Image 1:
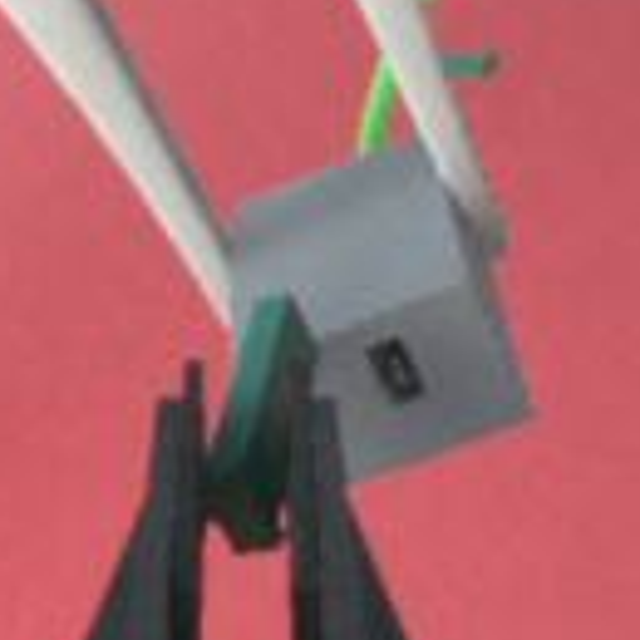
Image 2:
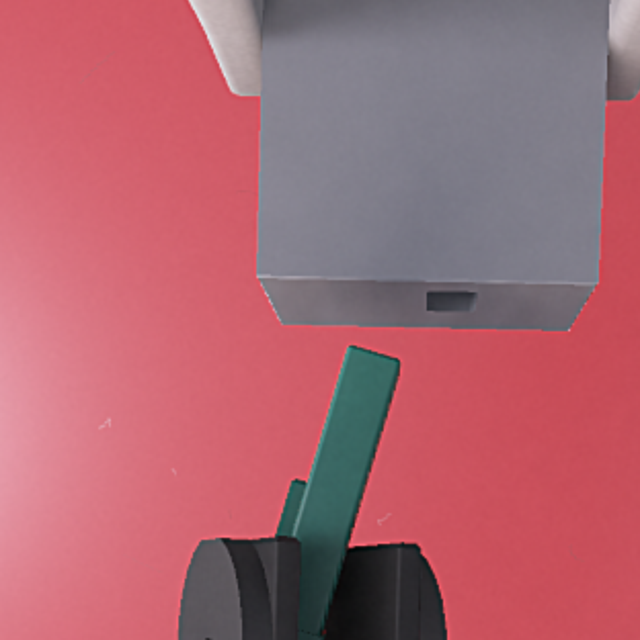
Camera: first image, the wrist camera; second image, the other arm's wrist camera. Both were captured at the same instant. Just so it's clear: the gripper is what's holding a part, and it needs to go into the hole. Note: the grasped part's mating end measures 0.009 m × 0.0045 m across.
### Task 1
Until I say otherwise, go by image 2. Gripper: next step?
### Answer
Tilt the part's rear end 15 deg to the right, pivoting on its tip. Move the part 0.0065 m to the right and 0.0174 m further from the camera. Then push it straight in.
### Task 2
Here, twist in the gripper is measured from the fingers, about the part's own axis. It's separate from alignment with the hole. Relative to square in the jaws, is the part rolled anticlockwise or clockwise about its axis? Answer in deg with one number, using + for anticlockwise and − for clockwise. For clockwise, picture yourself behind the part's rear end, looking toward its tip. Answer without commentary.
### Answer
24
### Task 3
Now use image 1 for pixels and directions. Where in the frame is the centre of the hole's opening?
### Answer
[396, 372]
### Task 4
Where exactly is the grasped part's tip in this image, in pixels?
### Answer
[288, 325]
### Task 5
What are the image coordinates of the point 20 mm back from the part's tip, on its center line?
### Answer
[248, 471]
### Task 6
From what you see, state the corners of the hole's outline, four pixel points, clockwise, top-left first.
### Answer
[362, 350], [399, 335], [429, 394], [393, 408]
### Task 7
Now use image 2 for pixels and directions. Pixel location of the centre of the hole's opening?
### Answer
[451, 301]
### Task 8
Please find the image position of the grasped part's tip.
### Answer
[375, 359]
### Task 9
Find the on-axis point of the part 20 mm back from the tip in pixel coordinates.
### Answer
[305, 591]
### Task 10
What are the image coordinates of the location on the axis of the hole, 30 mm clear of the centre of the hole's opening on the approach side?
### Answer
[440, 618]
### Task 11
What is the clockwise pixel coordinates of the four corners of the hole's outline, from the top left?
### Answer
[427, 291], [478, 292], [474, 312], [426, 311]
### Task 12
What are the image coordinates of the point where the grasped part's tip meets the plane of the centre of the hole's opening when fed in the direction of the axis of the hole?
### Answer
[378, 256]
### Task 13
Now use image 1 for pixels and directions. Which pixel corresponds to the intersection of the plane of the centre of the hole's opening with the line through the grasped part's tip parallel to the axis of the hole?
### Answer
[286, 278]
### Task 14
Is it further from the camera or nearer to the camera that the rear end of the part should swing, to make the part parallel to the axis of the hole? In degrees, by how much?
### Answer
nearer, 5 deg
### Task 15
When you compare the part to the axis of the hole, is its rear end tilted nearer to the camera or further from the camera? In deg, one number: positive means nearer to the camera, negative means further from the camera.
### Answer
-5
